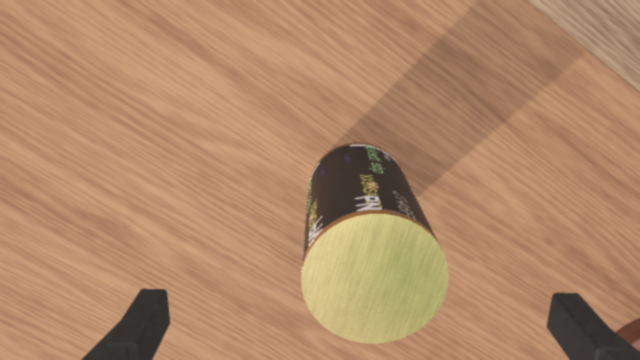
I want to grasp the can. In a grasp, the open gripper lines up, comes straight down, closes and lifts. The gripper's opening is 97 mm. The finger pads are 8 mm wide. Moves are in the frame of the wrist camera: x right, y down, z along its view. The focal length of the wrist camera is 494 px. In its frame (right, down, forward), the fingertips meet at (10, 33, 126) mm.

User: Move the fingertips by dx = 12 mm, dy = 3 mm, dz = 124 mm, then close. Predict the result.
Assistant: It's held firmly, and lifts cleanly.

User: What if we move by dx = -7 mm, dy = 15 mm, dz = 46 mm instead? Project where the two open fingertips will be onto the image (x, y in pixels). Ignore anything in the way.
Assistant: (190, 315) and (467, 317)

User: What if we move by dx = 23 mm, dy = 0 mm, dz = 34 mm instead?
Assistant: (271, 279) and (569, 282)

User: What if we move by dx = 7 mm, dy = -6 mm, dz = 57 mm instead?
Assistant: (234, 250) and (495, 253)

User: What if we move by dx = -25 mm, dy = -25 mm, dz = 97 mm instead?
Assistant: (179, 196) and (394, 198)

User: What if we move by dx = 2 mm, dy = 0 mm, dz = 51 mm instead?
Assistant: (219, 270) and (488, 272)
